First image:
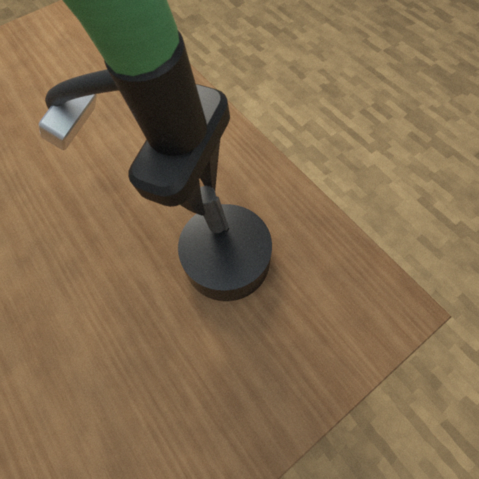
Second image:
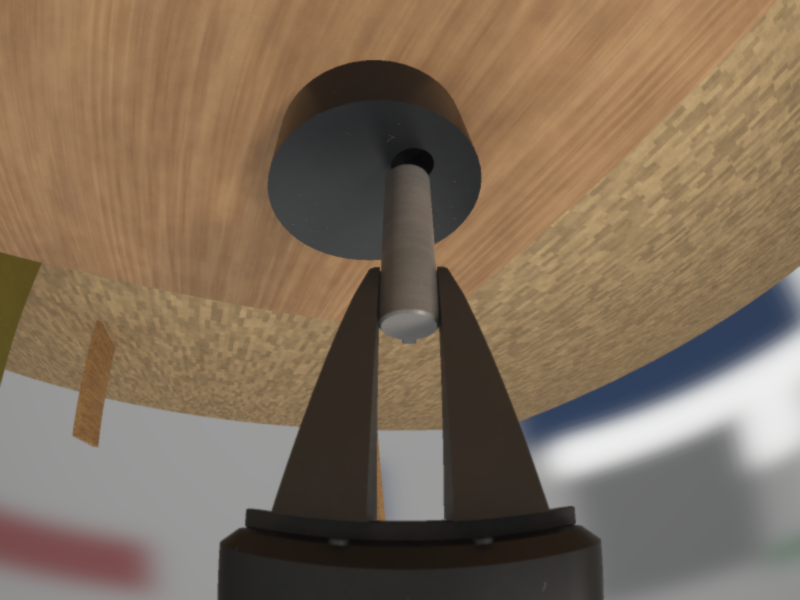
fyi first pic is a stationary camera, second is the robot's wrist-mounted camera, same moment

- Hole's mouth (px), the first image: (218, 226)
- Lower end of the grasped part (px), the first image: (217, 225)
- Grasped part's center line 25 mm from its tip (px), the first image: (214, 217)
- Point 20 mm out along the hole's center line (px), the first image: (216, 218)
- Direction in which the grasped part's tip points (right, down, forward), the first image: [0.10, 0.36, 0.93]
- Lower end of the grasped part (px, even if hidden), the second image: (407, 180)
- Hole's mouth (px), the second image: (412, 165)
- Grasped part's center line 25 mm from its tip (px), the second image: (407, 216)
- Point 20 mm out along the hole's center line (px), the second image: (417, 191)
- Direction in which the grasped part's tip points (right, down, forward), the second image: [0.00, -0.81, 0.58]
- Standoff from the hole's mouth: 0.0097 m
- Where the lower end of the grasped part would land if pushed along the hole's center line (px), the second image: (405, 168)
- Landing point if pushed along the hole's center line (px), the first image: (218, 229)

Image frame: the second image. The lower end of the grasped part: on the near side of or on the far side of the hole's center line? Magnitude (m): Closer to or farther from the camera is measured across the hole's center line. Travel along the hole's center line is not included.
0.0012 m to the far side

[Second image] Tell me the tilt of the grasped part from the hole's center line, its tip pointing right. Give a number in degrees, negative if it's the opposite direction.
5.2

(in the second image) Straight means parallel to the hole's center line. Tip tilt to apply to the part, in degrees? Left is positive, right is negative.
+5.2°

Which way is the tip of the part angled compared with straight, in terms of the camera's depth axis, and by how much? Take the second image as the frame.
Away from the camera, 3.0°

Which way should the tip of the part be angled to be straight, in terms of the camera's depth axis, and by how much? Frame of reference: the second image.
Toward the camera, 3.0°
